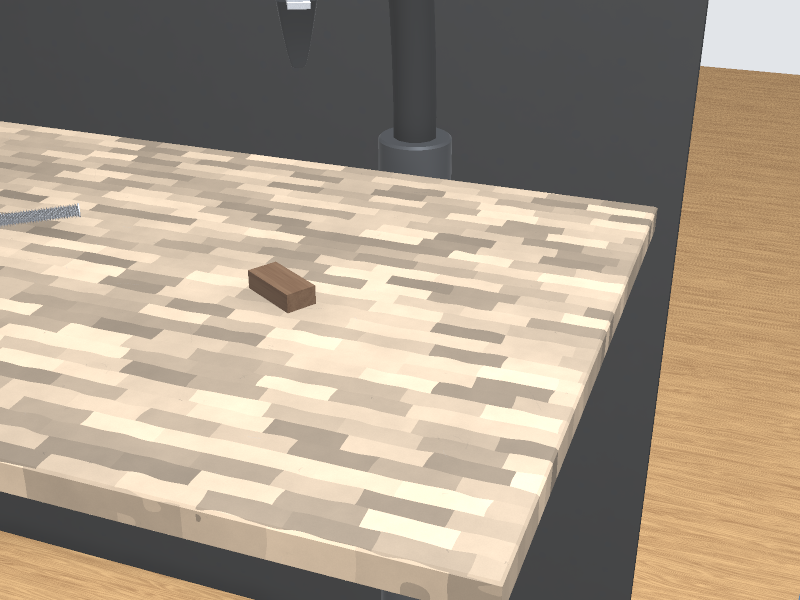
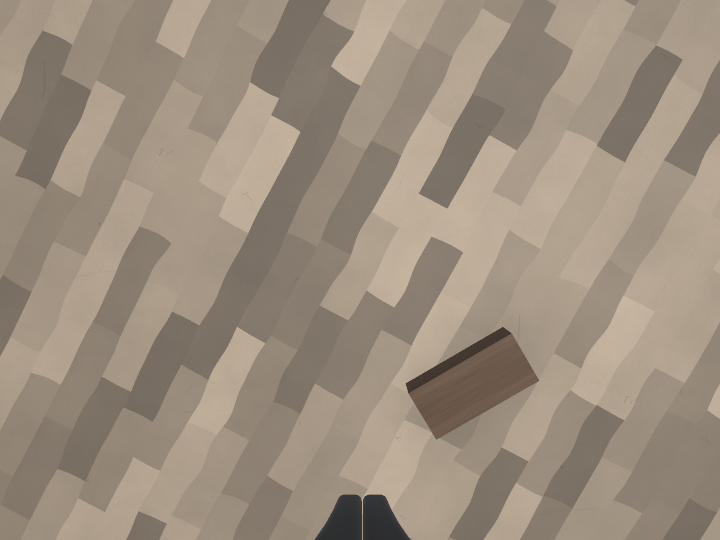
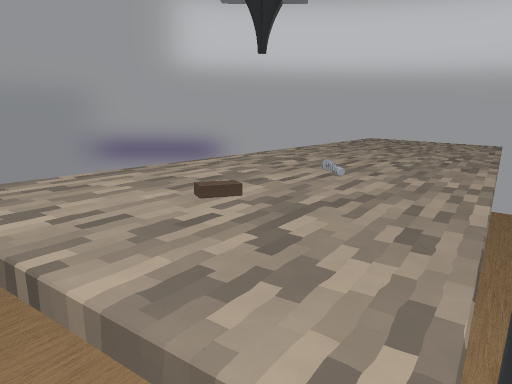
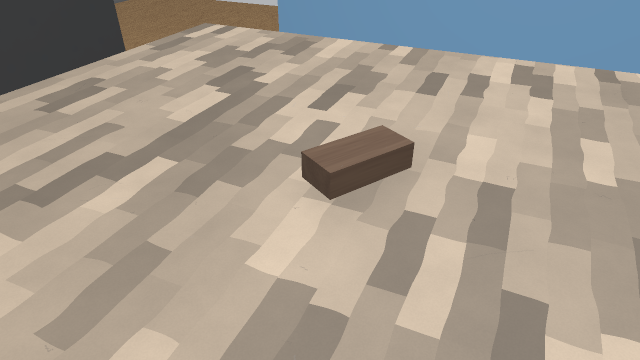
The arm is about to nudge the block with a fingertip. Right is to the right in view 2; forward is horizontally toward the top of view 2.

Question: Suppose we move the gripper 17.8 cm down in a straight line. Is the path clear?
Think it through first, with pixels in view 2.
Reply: Path of the gripper's tip: [362, 519] to [362, 337]
Height above the table: 19.2 cm to 1.4 cm
Nothing is in the way.
Answer: Yes
